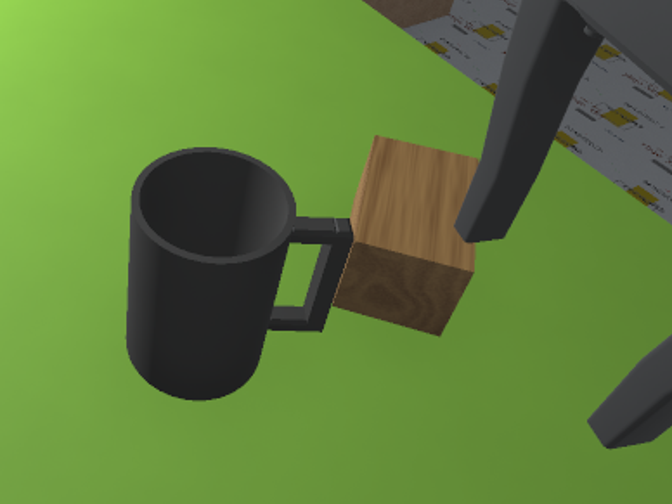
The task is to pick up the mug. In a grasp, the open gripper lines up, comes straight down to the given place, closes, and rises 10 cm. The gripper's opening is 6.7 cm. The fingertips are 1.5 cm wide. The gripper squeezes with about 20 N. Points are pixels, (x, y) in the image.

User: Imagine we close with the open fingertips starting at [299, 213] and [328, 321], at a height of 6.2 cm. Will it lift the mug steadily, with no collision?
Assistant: Yes.
